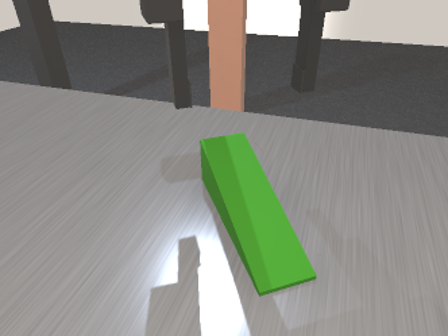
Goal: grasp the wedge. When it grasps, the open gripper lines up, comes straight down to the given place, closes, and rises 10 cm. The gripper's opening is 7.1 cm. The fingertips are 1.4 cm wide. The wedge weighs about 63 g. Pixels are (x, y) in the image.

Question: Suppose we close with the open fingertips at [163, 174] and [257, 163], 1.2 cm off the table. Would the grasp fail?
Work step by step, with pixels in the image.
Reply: Way in: clear.
The fingers overlap it by 2.3 cm from their tips.
Width at the pads: 3.5 cm
Once gripped, the pads press on it about 5° from head-on.
Weight: about 63 g
Center of mass: [241, 192], 3.5 cm horizontally from the middle of where it's gripped
The pads can hold that.
Answer: No
